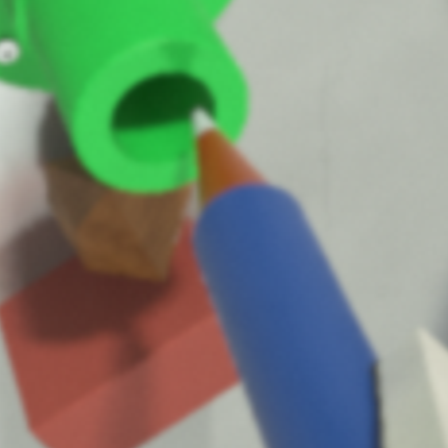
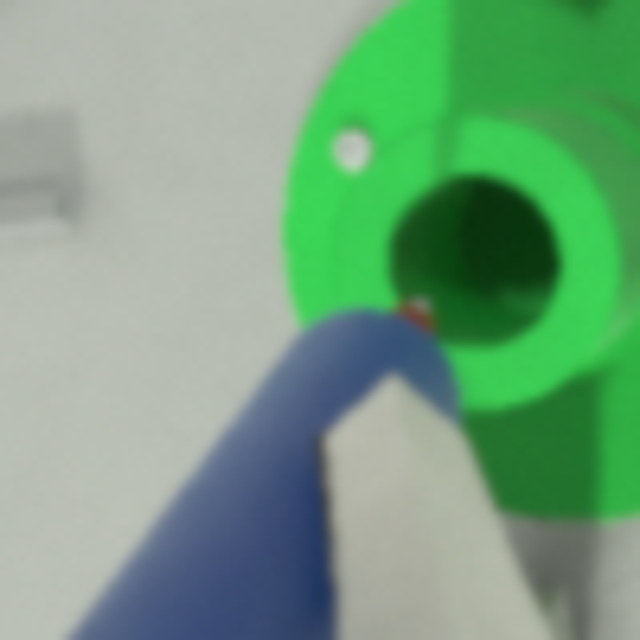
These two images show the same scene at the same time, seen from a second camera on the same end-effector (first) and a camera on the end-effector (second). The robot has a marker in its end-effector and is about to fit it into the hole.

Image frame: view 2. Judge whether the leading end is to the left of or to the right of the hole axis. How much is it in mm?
left, 4.0 mm

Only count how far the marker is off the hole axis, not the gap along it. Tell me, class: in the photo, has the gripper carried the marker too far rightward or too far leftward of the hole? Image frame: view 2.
It has carried it too far leftward.

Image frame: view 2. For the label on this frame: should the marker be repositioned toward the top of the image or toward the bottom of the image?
Top

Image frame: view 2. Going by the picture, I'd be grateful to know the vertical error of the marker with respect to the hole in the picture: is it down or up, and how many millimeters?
Down, 4.2 mm

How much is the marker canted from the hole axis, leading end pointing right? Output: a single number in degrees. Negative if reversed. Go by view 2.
-5.3

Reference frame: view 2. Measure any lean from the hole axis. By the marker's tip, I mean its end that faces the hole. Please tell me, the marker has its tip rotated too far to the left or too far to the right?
Too far to the left.

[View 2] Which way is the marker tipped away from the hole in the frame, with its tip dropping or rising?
rising

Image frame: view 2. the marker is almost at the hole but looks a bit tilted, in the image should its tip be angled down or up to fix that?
its tip should be angled down.
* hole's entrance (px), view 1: [163, 118]
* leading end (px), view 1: [198, 115]
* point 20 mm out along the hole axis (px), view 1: [199, 190]
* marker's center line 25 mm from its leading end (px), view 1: [232, 194]
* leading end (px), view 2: [419, 307]
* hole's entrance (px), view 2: [473, 261]
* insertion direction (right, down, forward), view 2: [0.31, -0.01, 0.95]
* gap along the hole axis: 6.7 mm
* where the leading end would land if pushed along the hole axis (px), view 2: [433, 301]
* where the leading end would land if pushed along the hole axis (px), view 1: [186, 92]
